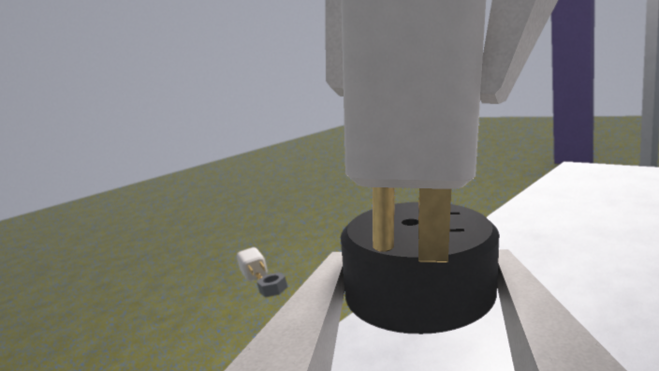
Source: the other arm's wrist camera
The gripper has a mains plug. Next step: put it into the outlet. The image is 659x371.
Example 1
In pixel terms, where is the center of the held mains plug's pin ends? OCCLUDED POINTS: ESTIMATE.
(409, 249)
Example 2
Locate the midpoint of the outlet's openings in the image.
(431, 221)
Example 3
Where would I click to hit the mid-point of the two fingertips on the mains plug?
(409, 95)
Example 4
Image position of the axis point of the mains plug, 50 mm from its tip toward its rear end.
(413, 9)
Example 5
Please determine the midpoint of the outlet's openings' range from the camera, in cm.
12.4 cm
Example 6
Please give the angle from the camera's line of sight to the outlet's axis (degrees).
68°
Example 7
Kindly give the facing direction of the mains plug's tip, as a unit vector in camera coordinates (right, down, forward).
[-0.02, 0.96, 0.28]
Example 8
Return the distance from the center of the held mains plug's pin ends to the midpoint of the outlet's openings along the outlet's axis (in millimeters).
3 mm
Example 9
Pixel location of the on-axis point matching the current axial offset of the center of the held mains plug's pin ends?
(431, 211)
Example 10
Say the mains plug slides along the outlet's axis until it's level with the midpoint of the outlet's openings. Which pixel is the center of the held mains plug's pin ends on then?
(409, 261)
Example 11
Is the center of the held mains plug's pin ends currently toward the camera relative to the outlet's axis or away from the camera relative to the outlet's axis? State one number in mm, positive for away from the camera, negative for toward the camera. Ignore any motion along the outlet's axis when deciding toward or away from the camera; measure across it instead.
-24
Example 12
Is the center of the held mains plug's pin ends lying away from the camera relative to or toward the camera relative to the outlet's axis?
toward
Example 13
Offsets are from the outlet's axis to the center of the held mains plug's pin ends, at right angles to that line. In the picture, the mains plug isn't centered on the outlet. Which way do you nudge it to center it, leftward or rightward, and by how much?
Rightward, 6 mm
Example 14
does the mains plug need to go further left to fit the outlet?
no
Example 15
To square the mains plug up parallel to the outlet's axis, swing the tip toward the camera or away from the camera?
away
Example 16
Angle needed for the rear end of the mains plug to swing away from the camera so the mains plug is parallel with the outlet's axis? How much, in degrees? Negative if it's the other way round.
-2
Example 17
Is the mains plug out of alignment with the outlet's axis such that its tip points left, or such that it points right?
left
